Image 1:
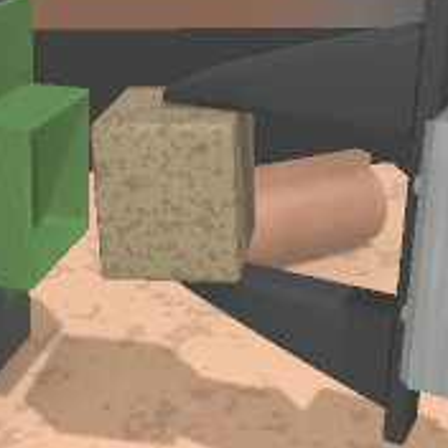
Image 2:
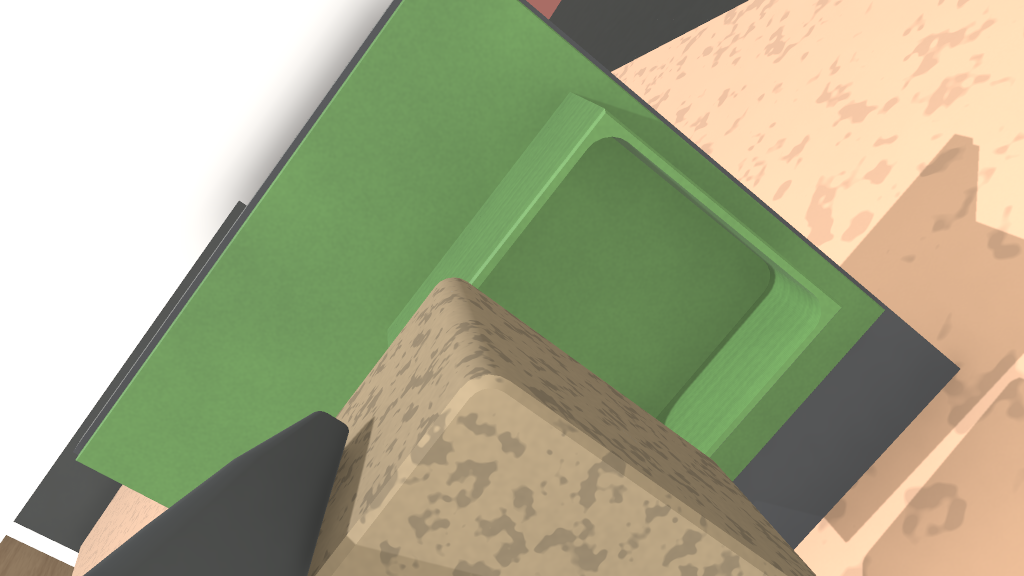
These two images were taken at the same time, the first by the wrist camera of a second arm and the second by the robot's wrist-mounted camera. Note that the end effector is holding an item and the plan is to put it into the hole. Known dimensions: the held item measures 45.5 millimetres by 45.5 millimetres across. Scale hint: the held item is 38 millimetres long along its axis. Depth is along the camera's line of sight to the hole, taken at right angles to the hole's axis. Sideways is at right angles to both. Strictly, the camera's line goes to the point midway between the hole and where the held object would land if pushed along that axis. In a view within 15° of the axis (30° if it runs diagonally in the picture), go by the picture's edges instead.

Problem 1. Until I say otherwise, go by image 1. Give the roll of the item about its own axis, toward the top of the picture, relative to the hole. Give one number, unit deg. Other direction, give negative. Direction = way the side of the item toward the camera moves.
1
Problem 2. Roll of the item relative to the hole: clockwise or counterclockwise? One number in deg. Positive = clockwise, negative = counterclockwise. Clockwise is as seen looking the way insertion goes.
1
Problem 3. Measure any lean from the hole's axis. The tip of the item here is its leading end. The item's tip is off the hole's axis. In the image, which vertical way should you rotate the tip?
Up
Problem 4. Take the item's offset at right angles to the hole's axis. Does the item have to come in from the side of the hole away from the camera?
No
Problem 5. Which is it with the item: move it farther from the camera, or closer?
Move it farther from the camera, 27.2 mm.
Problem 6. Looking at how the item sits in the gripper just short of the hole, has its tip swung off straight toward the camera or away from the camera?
Its tip has swung 3° toward the camera.
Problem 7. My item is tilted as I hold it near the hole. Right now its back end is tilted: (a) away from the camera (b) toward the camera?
a
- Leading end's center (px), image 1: (115, 178)
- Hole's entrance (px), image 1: (62, 184)
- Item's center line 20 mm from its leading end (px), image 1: (182, 179)
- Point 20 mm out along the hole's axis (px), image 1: (121, 191)
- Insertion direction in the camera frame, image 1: [-0.97, -0.10, 0.23]
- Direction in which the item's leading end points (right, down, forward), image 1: [-0.98, 0.00, 0.17]
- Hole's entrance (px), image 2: (623, 345)
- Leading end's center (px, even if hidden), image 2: (483, 512)
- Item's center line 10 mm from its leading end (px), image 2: (493, 552)
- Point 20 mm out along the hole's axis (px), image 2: (664, 401)
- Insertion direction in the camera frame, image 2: [-0.15, -0.32, 0.94]
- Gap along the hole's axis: 26.1 mm
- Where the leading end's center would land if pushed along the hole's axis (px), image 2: (463, 417)
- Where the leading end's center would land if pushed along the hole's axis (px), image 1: (32, 169)
